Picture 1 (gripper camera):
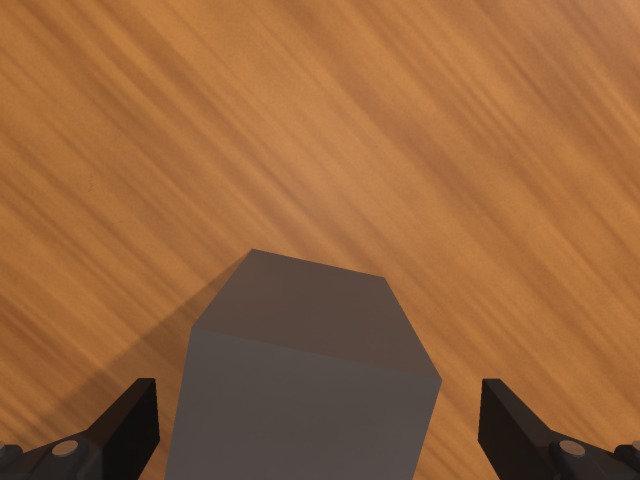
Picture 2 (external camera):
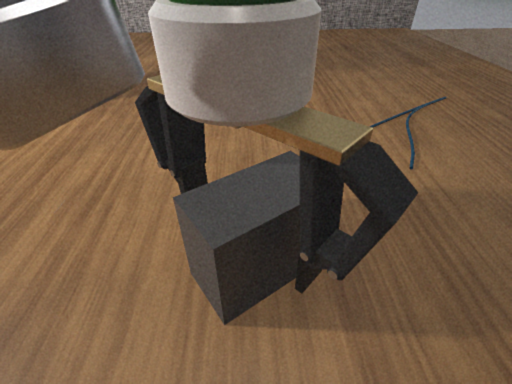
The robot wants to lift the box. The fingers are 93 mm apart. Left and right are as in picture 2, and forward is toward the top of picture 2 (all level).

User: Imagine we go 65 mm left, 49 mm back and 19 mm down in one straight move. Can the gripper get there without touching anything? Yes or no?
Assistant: Yes
